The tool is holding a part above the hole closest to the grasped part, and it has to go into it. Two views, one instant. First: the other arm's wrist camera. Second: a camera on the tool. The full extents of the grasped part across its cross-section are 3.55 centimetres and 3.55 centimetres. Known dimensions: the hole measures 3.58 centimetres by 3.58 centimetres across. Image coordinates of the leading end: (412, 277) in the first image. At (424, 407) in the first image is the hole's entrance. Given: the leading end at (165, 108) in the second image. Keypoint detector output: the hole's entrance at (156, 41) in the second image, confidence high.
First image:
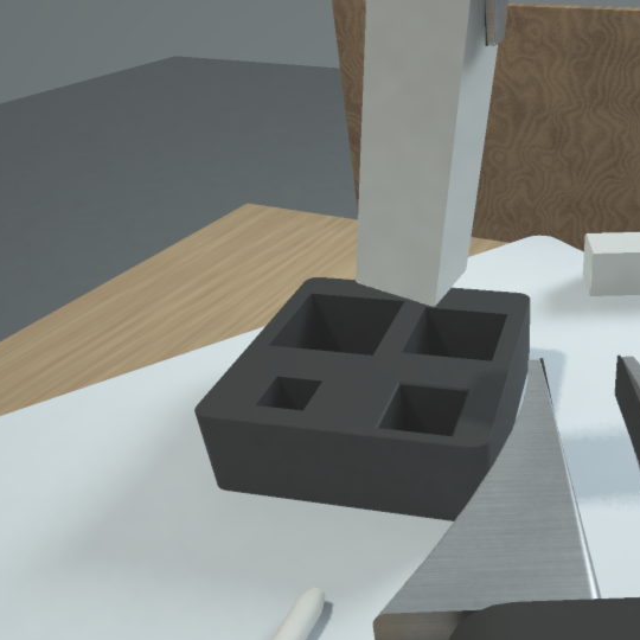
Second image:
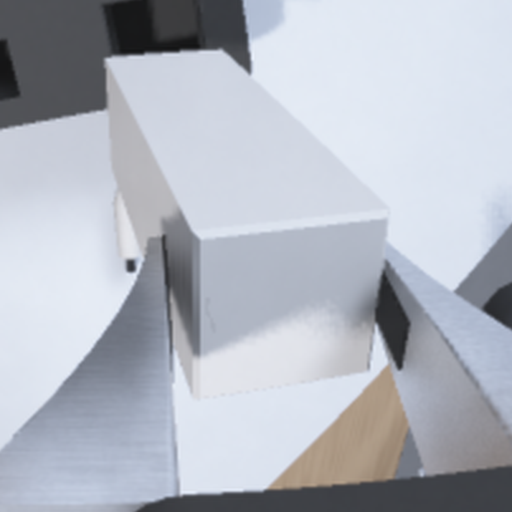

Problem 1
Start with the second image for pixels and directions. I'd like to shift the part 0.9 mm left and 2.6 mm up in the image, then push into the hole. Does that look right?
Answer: No. Swing the part's tail end 9.0 degrees left, pivoting on its leading end. Roll it 8.4 degrees counterclockwise, as seen from its tail end. Then make that move, and push it straight in.
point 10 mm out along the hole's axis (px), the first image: (423, 391)
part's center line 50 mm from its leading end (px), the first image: (423, 165)
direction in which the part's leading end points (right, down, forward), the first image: [-0.14, 0.81, 0.57]
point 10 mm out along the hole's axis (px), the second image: (157, 47)
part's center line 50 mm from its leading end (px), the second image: (203, 168)
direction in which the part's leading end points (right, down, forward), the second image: [-0.18, -0.44, 0.88]
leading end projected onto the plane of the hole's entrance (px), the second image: (158, 47)
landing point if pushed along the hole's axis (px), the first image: (423, 411)
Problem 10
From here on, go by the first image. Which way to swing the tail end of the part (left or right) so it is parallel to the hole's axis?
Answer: left
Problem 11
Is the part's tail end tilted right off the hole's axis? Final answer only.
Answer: yes
